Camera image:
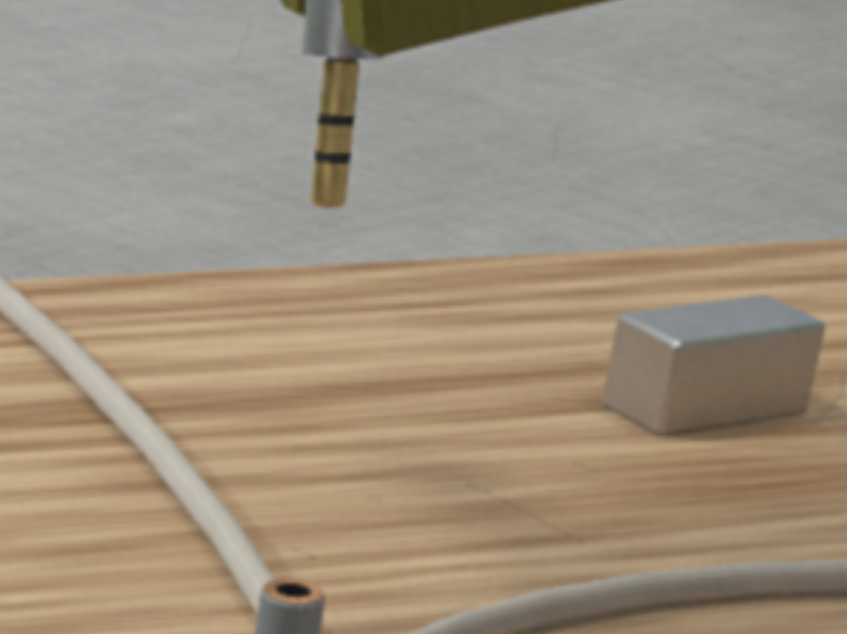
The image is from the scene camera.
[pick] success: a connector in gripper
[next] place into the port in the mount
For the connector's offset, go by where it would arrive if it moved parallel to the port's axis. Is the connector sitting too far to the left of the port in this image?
Yes

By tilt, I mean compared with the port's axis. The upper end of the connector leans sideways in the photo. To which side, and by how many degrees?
Left, 2°

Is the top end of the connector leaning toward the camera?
No

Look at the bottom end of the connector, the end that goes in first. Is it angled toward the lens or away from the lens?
toward

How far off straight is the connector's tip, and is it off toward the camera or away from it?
11°, toward the camera
